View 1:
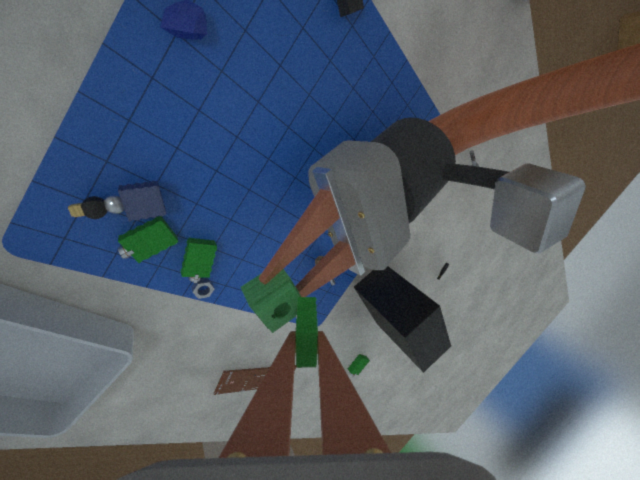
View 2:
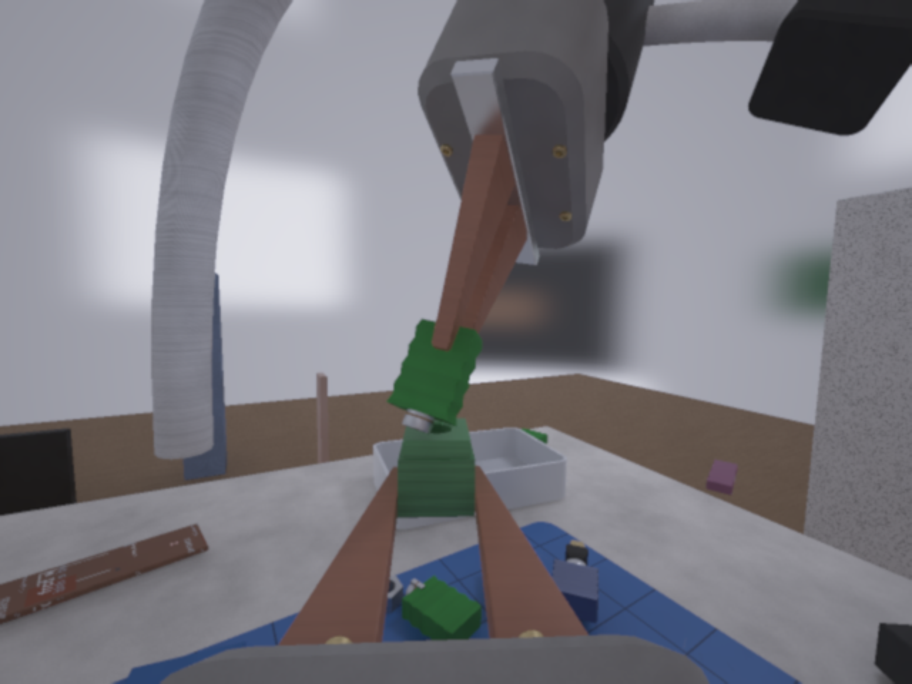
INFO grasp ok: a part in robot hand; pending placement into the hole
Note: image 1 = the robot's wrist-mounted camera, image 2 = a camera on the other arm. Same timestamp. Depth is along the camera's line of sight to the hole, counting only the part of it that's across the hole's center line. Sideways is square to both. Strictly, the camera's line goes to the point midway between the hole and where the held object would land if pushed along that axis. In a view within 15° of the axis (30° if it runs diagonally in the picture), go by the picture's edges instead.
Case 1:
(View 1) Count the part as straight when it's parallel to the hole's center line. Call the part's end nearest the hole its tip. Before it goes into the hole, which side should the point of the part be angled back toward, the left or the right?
It should be angled back toward the left.

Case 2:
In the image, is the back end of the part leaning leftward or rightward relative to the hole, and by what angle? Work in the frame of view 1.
Leftward, 19.9°

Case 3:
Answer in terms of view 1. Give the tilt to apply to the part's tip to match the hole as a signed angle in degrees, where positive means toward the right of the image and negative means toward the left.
-19.9°

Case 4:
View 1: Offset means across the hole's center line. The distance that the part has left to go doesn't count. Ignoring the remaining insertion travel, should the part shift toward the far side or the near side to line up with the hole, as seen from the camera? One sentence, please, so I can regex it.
It should shift toward the near side.

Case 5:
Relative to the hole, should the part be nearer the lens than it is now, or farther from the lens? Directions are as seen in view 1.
Nearer

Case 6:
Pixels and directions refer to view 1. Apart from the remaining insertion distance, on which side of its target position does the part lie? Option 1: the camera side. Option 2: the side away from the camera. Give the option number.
2

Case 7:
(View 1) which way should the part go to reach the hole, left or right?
left

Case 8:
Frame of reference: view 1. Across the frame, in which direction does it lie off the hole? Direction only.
right

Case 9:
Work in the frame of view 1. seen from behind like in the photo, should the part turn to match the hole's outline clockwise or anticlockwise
anticlockwise

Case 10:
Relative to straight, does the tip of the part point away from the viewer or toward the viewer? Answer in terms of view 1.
away

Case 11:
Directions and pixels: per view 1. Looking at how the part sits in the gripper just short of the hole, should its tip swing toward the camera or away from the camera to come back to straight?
Its tip should swing 20.7° toward the camera.

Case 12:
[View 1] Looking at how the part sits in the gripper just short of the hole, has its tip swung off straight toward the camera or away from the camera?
Its tip has swung 20.7° away from the camera.
